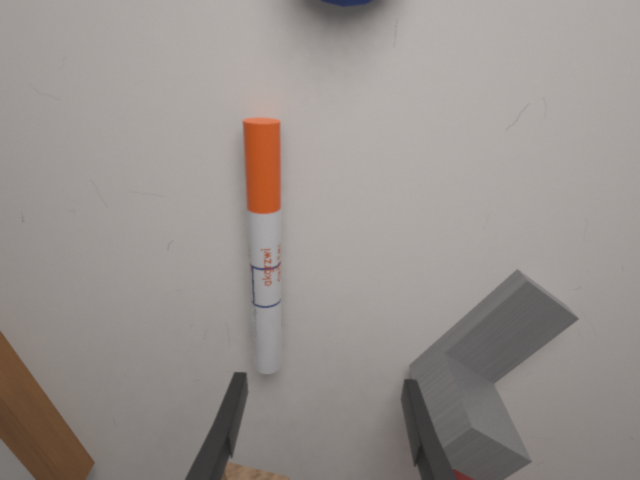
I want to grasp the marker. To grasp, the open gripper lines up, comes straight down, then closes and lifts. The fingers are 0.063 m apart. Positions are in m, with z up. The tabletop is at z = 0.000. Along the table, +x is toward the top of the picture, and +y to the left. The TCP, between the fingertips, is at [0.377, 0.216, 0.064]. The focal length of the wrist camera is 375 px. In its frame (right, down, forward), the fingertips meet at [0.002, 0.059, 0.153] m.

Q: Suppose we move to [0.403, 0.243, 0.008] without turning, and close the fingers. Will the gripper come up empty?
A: No

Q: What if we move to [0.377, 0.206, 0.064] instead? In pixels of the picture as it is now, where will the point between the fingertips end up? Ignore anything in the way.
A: [350, 386]

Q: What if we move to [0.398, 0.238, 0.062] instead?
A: [269, 340]

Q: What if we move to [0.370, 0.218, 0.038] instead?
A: [320, 353]

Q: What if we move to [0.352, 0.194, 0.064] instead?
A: [375, 427]

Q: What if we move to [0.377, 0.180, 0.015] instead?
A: [396, 313]

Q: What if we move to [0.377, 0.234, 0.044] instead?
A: [285, 349]
